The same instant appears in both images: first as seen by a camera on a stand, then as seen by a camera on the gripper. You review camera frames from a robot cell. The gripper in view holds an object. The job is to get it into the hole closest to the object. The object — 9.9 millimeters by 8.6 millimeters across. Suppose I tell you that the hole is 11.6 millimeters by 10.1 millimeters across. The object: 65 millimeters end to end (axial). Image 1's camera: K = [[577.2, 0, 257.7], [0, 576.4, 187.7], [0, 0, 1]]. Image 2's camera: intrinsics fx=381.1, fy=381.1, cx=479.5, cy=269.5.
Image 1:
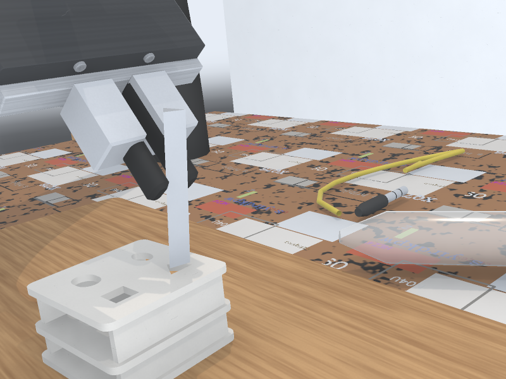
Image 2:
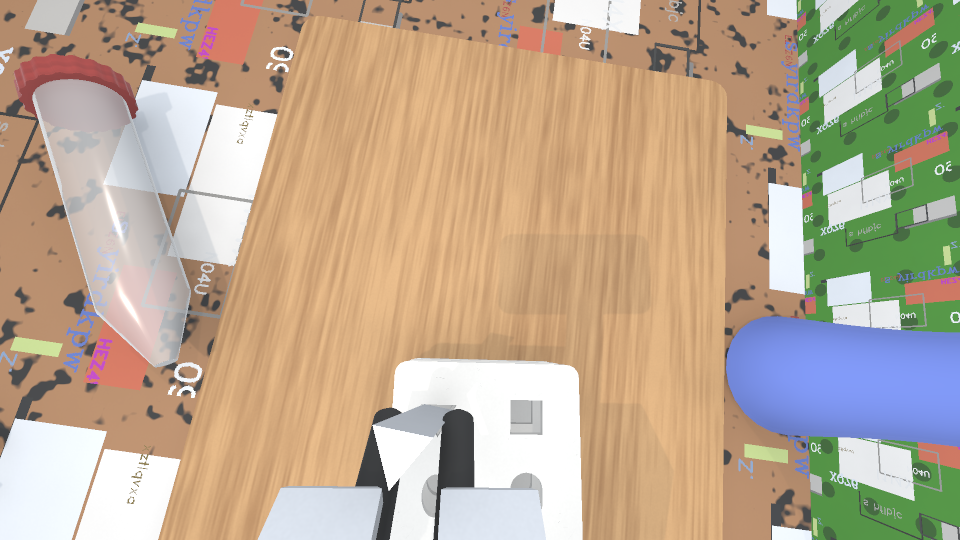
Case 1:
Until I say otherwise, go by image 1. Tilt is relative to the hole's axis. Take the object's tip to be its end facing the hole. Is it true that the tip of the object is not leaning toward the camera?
Yes

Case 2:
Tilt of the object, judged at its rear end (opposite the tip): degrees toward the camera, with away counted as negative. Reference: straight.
3°

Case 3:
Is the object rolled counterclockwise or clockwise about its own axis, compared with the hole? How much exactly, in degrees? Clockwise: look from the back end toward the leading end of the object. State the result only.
clockwise, 10°

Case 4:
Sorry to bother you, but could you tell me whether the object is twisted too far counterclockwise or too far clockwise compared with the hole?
Clockwise

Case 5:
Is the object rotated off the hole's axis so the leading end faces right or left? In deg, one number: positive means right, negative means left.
-5

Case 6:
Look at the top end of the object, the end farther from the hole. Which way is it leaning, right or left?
Right
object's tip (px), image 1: (176, 263)
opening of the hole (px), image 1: (176, 267)
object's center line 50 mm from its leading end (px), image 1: (172, 148)
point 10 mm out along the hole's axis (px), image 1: (173, 245)
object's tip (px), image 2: (437, 416)
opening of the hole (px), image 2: (438, 415)
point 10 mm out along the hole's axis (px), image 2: (436, 421)
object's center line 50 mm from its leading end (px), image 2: (413, 437)
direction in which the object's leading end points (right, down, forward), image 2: [-0.01, 0.29, 0.96]
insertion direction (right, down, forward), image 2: [-0.05, 0.20, 0.98]
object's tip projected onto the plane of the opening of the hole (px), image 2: (437, 415)
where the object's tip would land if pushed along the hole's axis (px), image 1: (177, 267)
